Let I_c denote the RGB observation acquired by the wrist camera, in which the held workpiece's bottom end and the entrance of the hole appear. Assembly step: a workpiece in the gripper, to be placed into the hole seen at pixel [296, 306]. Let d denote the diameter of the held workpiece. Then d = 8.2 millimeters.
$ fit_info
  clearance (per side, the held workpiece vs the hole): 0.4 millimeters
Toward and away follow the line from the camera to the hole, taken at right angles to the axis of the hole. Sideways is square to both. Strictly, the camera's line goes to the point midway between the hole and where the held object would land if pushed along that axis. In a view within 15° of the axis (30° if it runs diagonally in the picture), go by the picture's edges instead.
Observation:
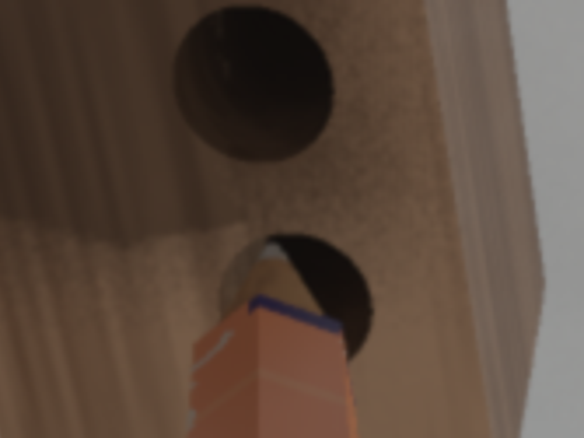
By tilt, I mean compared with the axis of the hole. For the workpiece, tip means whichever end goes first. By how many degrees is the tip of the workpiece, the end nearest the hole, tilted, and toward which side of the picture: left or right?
8° to the left

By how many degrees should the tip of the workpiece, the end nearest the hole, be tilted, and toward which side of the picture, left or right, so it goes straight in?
8° to the right

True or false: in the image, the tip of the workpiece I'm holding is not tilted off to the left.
False

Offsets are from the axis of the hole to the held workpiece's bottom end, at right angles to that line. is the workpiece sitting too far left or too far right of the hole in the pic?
too far left

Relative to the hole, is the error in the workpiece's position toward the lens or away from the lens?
Toward the lens

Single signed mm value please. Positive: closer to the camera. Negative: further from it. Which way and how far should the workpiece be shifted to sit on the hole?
-4

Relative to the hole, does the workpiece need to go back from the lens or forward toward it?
Back from the lens, 4 mm.
